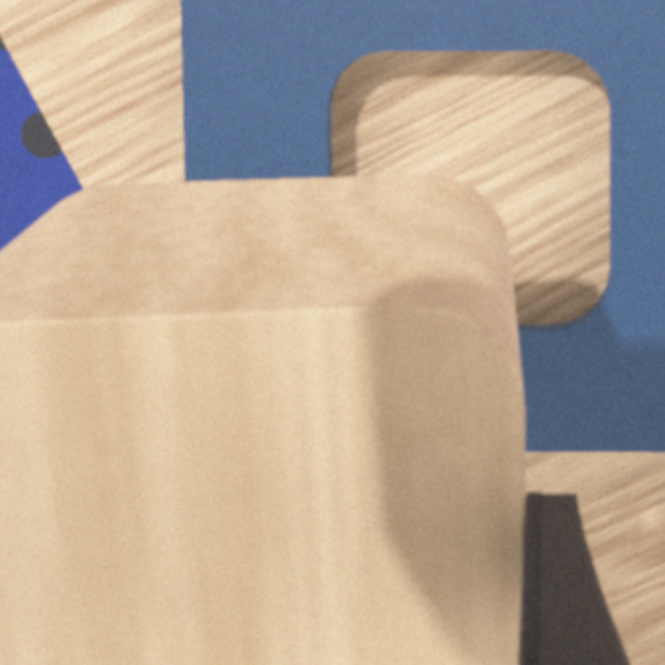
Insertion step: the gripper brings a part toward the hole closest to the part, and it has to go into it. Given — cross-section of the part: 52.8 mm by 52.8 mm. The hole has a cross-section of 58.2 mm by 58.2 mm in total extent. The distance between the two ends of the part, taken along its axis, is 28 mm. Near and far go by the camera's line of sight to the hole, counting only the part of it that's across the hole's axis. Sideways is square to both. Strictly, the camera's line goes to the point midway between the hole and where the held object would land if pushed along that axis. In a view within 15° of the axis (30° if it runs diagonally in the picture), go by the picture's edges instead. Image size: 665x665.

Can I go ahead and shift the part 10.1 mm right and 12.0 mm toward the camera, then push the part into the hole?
Not yet. Tilt the part's tail end 9° left and 6° toward the camera, pivoting on its leading end. Then make that move, and guide it straight in.
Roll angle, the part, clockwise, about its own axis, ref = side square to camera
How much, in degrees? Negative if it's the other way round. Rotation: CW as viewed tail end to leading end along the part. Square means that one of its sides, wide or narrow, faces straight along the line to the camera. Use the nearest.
-20
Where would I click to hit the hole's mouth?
(469, 191)
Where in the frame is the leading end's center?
(285, 390)
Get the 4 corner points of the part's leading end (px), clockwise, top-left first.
(21, 185), (509, 171), (511, 565), (77, 594)
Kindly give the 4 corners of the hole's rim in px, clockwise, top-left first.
(326, 51), (610, 50), (610, 331), (330, 331)
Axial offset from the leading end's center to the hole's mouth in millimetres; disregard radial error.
Can't tell exactly when looking along the axis: roughly 64 to 82 mm. A look from the side would settle it.
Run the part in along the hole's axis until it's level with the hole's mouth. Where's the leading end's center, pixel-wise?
(398, 219)
